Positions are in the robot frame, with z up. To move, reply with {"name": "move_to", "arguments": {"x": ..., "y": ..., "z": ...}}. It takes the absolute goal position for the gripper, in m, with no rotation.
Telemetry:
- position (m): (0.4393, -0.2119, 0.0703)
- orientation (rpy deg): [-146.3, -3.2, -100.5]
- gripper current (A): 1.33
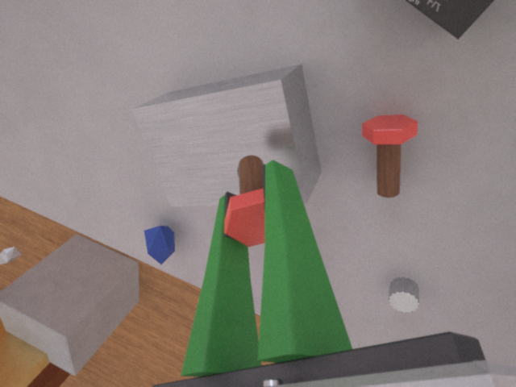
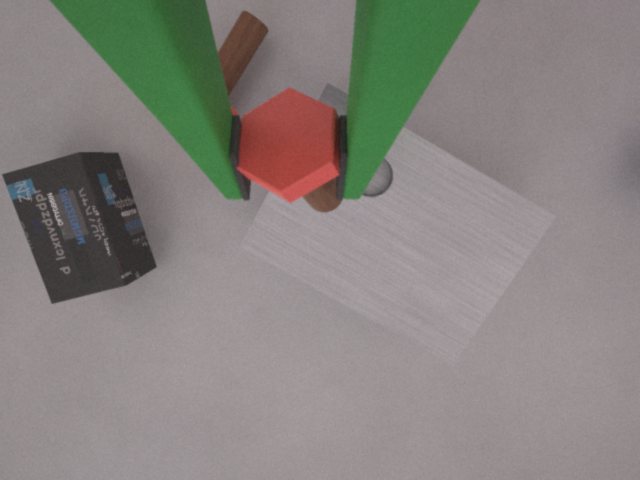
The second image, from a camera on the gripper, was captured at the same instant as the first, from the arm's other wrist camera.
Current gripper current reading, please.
1.33 A
